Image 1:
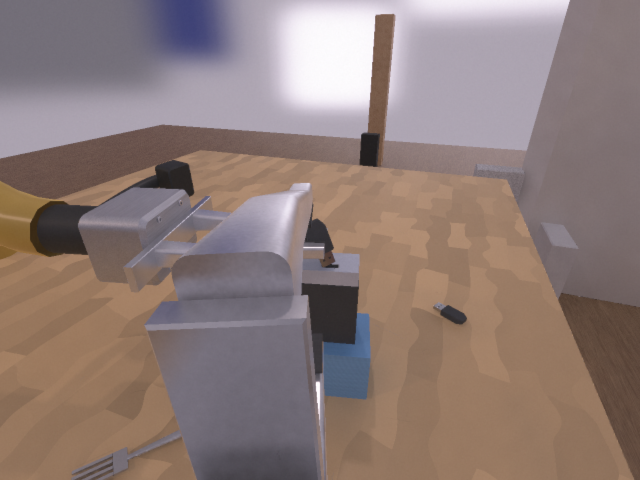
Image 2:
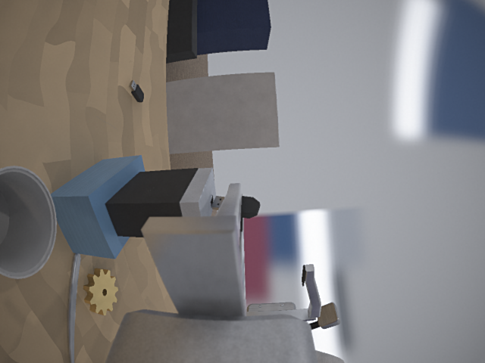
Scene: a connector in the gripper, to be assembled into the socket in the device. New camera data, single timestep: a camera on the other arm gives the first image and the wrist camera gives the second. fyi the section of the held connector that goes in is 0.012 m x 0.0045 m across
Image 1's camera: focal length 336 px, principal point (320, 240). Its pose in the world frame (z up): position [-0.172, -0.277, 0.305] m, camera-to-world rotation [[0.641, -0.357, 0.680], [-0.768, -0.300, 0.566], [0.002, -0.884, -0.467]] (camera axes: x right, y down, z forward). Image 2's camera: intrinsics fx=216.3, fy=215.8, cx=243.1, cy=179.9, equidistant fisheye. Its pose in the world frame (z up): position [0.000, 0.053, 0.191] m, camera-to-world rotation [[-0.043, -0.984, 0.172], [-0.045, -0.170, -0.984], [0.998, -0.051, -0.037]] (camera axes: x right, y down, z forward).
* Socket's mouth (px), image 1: (330, 265)
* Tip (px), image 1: (328, 263)
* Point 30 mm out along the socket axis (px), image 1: (331, 233)
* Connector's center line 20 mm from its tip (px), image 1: (320, 243)
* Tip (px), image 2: (214, 202)
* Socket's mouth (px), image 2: (212, 201)
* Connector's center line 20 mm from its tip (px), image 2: (235, 205)
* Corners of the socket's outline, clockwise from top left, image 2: (212, 195), (213, 200), (211, 207), (210, 202)
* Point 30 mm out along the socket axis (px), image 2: (246, 199)
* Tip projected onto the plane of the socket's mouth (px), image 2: (211, 202)
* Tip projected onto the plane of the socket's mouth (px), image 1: (328, 266)
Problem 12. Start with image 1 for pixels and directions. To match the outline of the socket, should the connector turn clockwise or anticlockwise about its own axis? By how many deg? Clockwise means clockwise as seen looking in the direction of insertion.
24° clockwise
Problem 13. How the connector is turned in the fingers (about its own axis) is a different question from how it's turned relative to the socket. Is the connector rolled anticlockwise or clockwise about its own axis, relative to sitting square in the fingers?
Anticlockwise
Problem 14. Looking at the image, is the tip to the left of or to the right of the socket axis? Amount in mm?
2.0 mm left
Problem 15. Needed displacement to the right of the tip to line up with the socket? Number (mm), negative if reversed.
2.0
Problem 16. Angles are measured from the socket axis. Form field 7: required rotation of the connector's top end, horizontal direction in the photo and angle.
Right, 20°
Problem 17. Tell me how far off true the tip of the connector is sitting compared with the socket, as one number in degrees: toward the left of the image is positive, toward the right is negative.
-20°
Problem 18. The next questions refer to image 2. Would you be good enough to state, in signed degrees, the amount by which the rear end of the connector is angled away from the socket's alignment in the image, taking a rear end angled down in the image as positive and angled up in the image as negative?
+10°
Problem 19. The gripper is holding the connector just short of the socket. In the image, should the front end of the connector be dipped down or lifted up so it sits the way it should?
down
